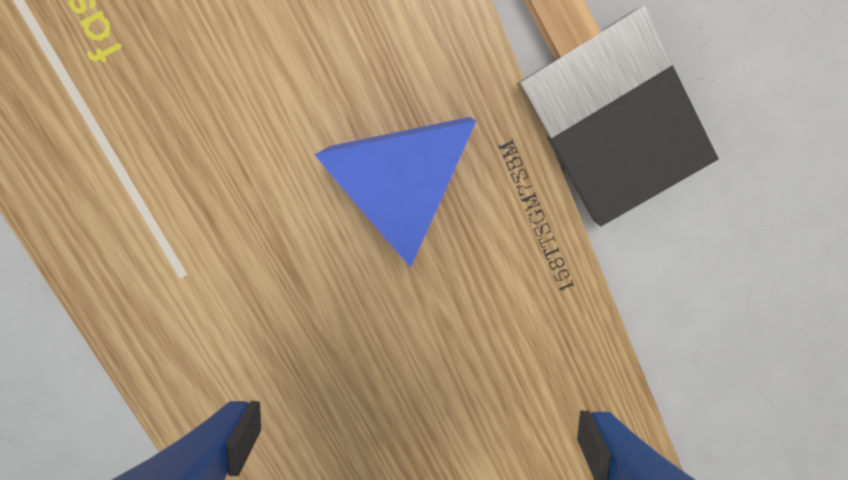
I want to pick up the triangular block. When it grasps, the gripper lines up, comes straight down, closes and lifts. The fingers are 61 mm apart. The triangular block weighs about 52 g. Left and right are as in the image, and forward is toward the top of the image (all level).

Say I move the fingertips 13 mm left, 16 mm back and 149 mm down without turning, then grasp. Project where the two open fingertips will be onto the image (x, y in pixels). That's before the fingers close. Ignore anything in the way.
(328, 265) and (463, 269)

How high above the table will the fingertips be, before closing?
8 mm

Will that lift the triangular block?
No

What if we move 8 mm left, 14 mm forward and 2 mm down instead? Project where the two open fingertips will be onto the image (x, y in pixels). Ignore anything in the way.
(214, 343) and (535, 352)

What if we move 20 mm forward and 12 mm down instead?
(271, 296) and (569, 304)
